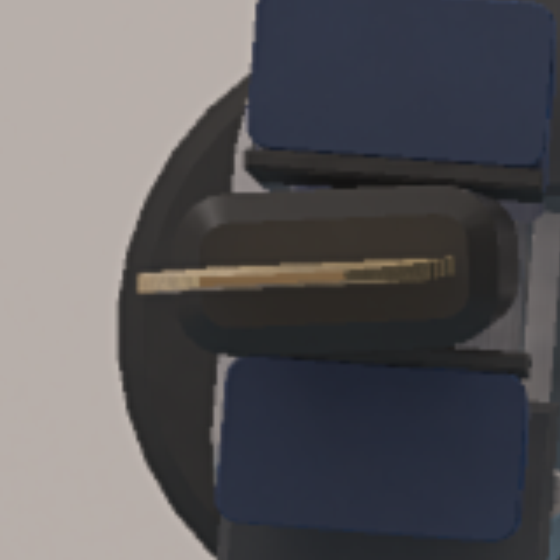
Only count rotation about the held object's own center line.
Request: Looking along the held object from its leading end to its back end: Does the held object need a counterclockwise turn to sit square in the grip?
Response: No

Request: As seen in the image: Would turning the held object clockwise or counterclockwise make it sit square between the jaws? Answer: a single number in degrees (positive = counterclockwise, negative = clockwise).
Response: -7
